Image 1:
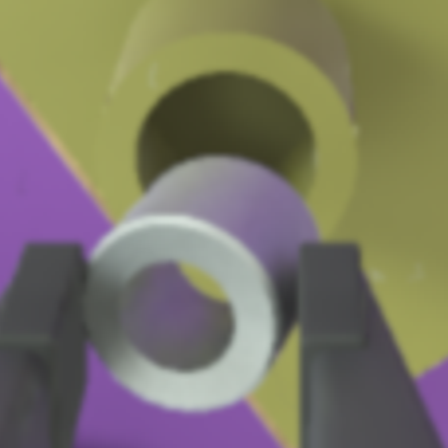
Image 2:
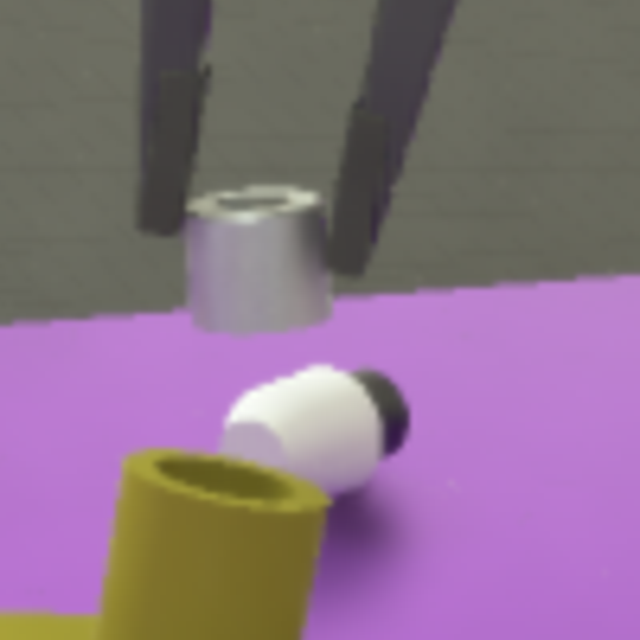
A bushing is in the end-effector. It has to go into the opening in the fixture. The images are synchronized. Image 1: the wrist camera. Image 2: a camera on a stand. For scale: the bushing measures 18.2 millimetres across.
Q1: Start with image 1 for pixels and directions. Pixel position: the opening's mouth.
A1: (226, 158)
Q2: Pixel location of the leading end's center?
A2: (228, 249)
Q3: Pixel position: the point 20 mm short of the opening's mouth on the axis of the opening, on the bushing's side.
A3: (218, 228)
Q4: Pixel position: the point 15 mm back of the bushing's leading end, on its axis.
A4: (177, 316)
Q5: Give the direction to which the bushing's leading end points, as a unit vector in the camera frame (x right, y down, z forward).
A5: [0.26, -0.28, 0.92]
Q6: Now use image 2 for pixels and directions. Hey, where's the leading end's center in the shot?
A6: (262, 319)
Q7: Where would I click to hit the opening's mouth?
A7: (226, 479)
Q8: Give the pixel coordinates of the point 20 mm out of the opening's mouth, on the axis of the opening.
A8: (253, 329)
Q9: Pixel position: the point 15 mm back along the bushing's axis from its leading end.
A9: (252, 202)
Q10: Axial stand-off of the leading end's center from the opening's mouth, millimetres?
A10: 21.8 mm
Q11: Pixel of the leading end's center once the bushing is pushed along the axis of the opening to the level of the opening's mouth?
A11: (233, 483)
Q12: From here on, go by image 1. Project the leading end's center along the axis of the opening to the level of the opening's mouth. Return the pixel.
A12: (235, 170)
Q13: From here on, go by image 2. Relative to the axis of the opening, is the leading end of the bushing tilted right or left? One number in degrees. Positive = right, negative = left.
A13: 15
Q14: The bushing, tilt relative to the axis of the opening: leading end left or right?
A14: right
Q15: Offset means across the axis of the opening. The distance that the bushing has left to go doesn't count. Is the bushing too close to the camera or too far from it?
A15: Too close
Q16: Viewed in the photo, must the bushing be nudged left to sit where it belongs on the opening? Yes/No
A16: Yes
